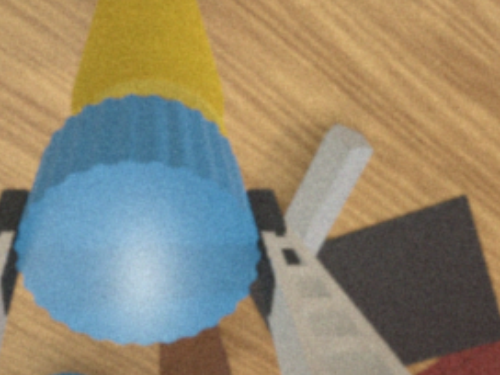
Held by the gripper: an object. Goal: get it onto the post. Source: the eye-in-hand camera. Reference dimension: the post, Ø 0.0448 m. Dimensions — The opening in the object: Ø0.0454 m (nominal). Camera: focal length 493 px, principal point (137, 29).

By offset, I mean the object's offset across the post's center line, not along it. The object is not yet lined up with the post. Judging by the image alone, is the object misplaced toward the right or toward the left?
Toward the left
